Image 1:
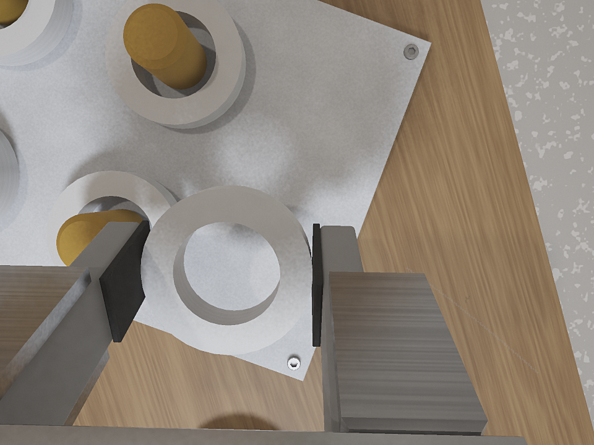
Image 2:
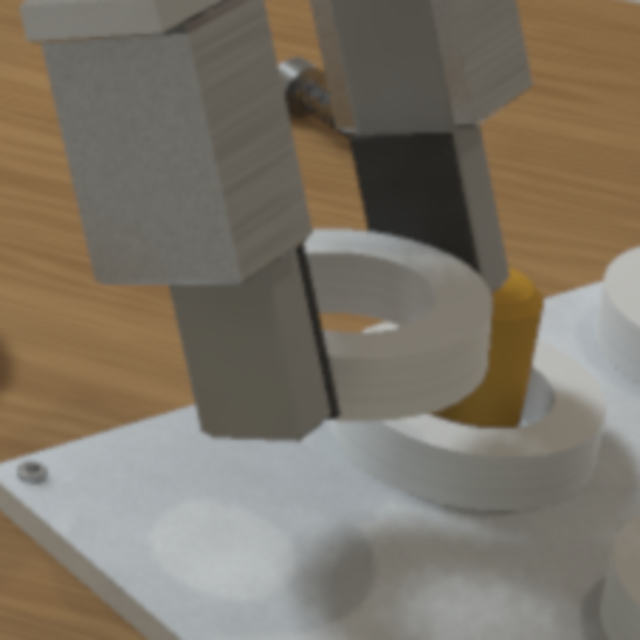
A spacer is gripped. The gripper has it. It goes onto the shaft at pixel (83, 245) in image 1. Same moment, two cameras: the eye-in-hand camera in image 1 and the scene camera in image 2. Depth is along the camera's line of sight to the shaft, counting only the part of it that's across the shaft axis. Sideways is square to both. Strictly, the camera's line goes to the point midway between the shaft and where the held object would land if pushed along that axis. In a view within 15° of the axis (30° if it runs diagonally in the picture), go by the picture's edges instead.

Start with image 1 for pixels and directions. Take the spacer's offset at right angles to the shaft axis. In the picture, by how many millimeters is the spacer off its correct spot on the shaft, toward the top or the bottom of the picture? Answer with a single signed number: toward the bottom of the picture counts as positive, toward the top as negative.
+22.2 mm
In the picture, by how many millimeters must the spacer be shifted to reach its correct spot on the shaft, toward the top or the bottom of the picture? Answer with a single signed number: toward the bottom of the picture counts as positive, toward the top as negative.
-22.2 mm
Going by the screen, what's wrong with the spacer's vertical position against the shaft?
It's low
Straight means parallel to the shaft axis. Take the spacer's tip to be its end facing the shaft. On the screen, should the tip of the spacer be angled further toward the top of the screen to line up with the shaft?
No
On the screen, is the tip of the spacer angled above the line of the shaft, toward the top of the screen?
Yes
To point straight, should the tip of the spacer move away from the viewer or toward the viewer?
away
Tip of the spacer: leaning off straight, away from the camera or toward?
Toward
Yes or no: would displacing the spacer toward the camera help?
No
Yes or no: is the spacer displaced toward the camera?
Yes
